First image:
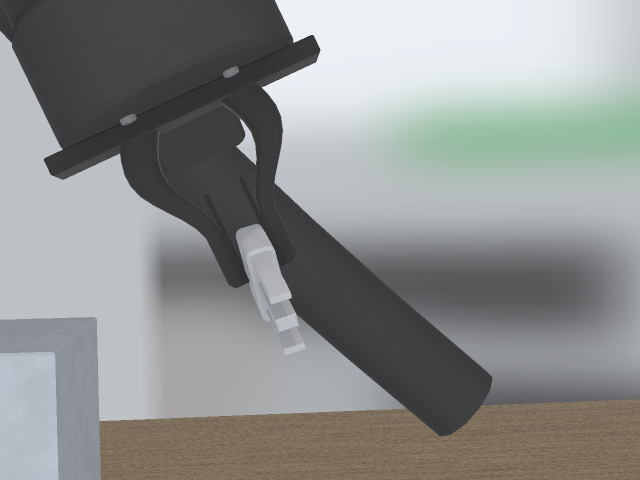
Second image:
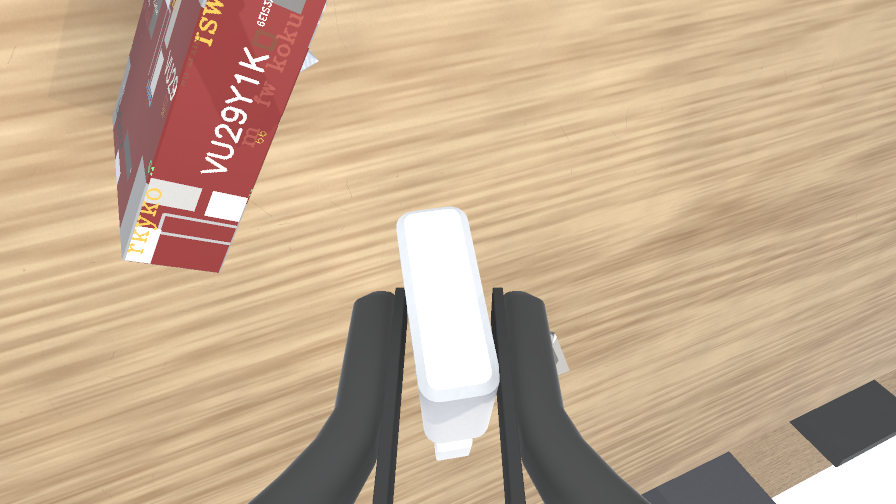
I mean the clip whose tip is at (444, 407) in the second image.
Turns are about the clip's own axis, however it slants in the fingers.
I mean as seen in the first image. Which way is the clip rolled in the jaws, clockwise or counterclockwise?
Clockwise
